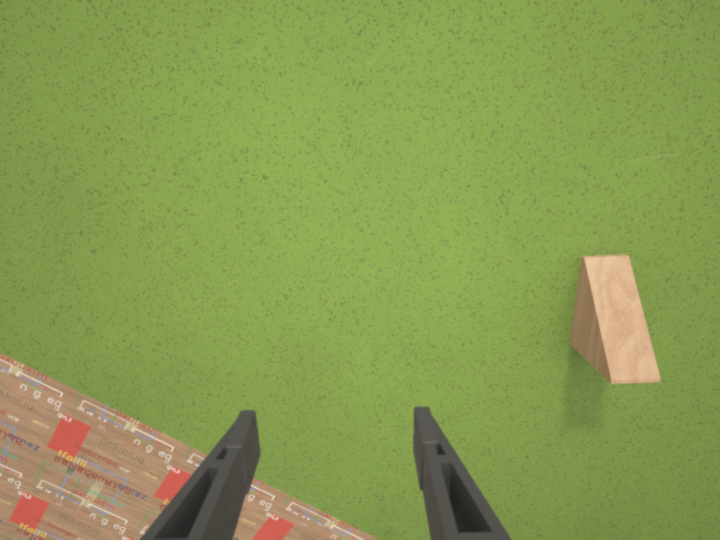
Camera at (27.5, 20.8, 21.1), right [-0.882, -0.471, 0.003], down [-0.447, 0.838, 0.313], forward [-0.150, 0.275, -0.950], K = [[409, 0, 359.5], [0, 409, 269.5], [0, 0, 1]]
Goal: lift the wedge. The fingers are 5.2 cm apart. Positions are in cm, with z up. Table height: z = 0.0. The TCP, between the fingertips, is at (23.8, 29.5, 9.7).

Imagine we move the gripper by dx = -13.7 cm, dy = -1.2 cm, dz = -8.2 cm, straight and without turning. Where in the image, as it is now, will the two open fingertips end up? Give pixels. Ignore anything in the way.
(521, 410) and (613, 408)

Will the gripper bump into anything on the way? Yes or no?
No
